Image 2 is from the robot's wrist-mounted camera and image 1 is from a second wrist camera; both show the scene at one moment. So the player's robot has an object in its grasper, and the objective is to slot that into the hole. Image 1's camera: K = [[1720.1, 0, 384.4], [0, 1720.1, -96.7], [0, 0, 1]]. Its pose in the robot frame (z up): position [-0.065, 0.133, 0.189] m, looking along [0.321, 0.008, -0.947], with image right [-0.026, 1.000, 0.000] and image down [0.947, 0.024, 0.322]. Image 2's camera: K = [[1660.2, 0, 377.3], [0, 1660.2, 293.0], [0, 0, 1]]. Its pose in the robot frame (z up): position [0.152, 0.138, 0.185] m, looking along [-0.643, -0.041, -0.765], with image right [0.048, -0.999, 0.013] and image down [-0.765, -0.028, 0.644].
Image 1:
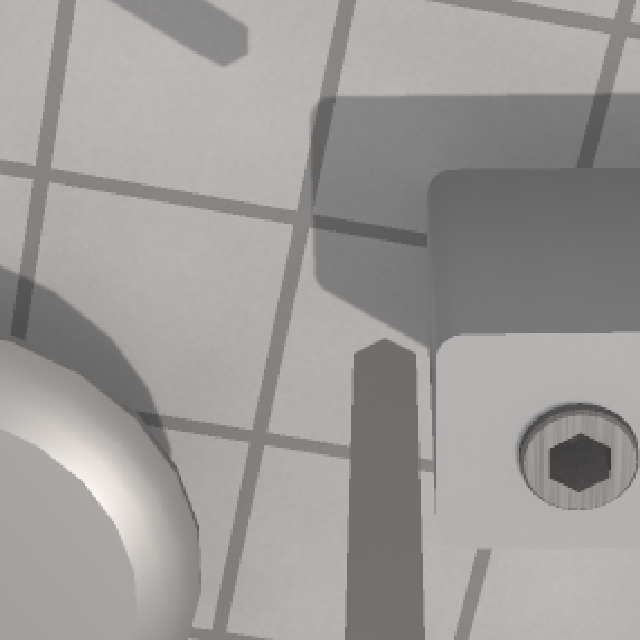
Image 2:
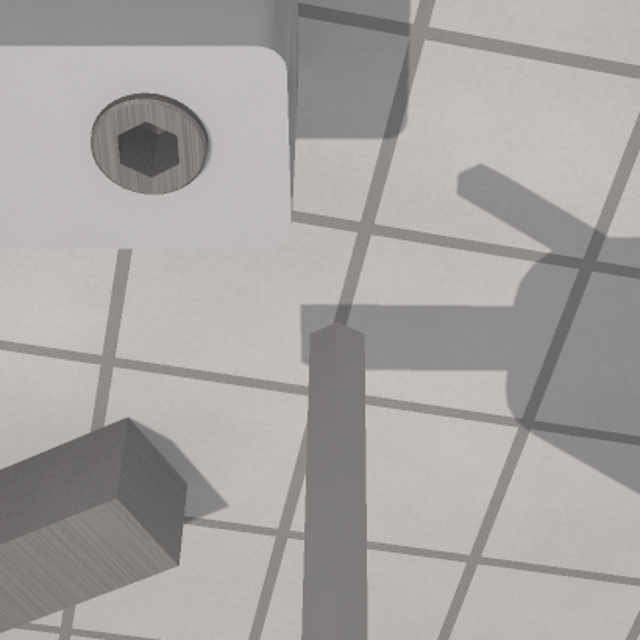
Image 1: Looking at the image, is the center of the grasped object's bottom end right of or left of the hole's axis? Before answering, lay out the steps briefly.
Tip at [384, 366], hole at [580, 462]
Gap along the axis ≈ 10.2 mm
Pushed straight in, it lands at [384, 308]
Its miss has a component of 180.0 px left
Scale that way ≈ 9.71 px/mm
Offset = 180.0 / 9.71 = 18.5 mm
=> Left
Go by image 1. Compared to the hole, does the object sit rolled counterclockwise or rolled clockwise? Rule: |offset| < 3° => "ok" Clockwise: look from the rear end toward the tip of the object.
ok
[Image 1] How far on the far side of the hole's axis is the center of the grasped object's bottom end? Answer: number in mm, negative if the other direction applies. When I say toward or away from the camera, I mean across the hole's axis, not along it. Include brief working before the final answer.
Image 1: tip at [384, 366], hole at [580, 462]
Image 2: tip at [337, 342], hole at [148, 149]
Let g be the gap along the axis, d the offset away from image 1's camera, and s the offset to the right in image 1
s ≈ -18.5 mm
In image 1 it looks -11.3 mm out along the axis: 0.6 g + 0.79 d + 0.06 s = -11.3
In image 2 it looks 17.5 mm out along the axis: 0.58 g - 0.78 d + 0.23 s = 17.5
Solving: g = 10.0 mm, d = -20.5 mm
=> -20.5
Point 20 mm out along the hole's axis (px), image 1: [602, 597]
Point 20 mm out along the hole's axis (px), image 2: [129, 267]
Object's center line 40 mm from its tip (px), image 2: [334, 633]
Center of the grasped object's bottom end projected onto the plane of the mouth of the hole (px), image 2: [337, 284]
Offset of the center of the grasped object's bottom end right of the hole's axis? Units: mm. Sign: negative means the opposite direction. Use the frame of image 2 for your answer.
+22.0
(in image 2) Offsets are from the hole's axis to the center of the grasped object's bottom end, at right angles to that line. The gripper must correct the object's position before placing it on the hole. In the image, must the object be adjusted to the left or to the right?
To the left
